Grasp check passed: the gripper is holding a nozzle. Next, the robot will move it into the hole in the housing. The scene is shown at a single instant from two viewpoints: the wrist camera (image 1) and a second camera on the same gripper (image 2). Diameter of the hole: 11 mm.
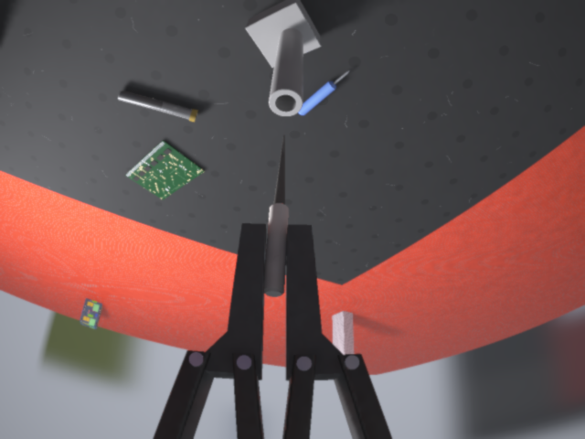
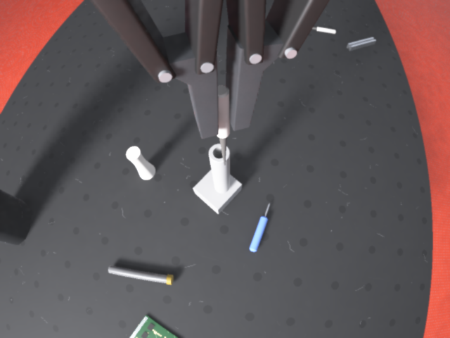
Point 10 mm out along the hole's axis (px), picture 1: (284, 114)
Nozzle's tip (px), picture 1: (284, 135)
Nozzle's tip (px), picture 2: (224, 164)
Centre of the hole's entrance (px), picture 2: (219, 152)
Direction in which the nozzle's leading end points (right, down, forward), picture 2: [0.03, 0.39, 0.92]
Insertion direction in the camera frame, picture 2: [0.03, 0.39, 0.92]
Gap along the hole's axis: 8.2 mm
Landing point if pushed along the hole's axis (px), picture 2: (224, 168)
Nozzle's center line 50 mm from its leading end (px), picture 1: (278, 211)
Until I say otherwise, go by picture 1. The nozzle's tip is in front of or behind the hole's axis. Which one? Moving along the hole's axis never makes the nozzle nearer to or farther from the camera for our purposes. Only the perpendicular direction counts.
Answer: Behind
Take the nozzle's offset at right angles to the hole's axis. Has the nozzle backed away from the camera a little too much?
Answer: Yes
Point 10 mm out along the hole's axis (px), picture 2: (218, 147)
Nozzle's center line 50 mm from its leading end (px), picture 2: (222, 131)
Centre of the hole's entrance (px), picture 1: (285, 103)
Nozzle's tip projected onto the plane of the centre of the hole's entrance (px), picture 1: (285, 126)
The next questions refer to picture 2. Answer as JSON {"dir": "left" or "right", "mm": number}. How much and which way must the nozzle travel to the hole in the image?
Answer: {"dir": "left", "mm": 3.6}
